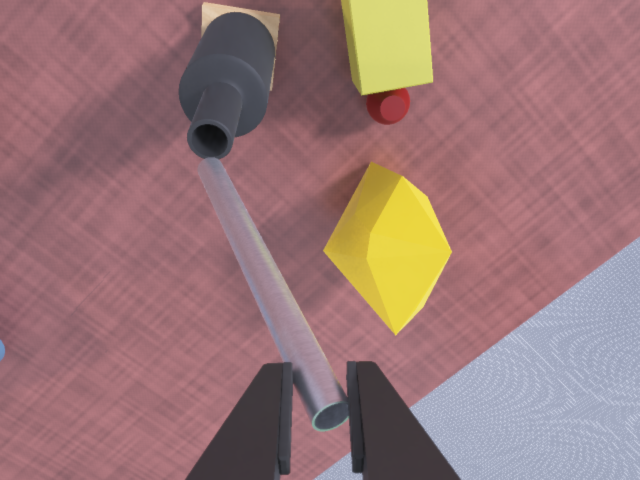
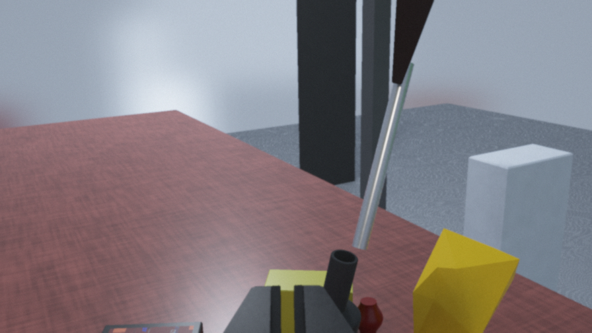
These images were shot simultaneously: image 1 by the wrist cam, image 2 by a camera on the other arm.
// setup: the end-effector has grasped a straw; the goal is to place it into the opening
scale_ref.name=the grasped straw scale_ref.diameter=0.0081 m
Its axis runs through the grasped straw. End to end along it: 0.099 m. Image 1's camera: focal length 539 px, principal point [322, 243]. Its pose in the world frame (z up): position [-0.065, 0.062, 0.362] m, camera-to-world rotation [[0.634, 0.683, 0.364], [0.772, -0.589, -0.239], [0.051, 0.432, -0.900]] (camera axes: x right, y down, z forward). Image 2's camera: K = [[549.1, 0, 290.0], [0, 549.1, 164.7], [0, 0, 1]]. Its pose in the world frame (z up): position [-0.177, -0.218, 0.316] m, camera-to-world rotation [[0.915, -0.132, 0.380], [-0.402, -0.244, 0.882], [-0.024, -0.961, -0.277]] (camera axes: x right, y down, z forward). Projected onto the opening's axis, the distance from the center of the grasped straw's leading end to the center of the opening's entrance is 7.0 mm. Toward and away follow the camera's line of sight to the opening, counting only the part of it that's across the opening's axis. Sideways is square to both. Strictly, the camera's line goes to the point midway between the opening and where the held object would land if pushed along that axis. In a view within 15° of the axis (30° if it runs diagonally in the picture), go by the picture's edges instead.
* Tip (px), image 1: [210, 168]
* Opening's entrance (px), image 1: [209, 140]
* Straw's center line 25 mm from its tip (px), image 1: [230, 209]
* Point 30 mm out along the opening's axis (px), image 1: [193, 190]
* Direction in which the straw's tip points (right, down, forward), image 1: [-0.38, -0.56, 0.74]
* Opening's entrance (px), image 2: [344, 256]
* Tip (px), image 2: [359, 247]
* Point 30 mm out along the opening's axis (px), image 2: [356, 205]
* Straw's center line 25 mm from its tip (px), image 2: [371, 200]
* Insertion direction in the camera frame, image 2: [-0.17, 0.92, 0.36]
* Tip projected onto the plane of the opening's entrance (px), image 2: [356, 259]
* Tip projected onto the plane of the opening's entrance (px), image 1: [213, 158]
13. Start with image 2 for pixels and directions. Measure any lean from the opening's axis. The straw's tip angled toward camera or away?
toward
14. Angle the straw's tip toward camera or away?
away
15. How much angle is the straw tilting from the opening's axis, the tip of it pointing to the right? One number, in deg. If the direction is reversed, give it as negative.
-1
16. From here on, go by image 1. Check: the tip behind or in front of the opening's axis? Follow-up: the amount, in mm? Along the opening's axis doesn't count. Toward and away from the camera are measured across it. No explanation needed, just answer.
Behind, 5.7 mm
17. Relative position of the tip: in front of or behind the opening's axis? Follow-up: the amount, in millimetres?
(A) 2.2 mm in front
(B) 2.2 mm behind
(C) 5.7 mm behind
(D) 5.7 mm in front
C
